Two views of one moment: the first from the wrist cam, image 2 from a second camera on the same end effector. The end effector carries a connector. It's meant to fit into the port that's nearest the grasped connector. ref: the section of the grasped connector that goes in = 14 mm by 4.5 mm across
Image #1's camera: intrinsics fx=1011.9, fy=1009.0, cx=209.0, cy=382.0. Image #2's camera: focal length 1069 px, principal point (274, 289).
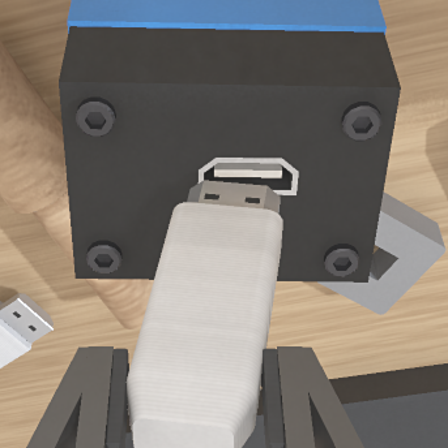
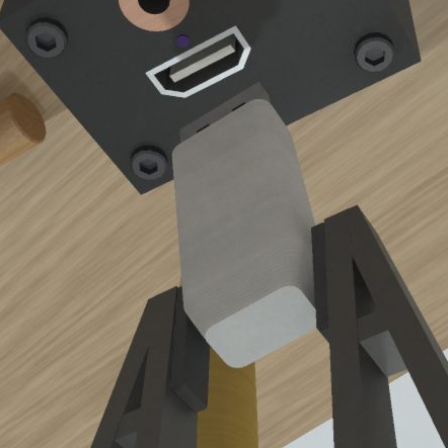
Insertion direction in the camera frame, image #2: [-0.01, -0.69, 0.72]
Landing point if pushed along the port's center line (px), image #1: (233, 156)
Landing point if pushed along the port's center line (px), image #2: (228, 76)
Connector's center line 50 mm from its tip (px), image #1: (184, 438)

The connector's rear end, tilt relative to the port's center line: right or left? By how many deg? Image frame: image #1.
Left, 9 deg

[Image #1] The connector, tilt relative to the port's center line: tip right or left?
Right
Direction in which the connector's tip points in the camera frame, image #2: [-0.11, -0.60, 0.80]
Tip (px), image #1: (235, 194)
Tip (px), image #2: (226, 116)

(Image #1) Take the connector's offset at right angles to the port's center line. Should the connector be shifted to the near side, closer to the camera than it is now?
No
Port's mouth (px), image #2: (201, 66)
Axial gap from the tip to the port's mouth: 10.9 mm

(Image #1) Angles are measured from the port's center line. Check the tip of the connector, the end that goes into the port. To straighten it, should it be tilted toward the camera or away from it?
Away from it

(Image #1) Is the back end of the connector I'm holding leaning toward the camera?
No.
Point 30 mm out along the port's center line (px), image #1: (256, 289)
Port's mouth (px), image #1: (248, 176)
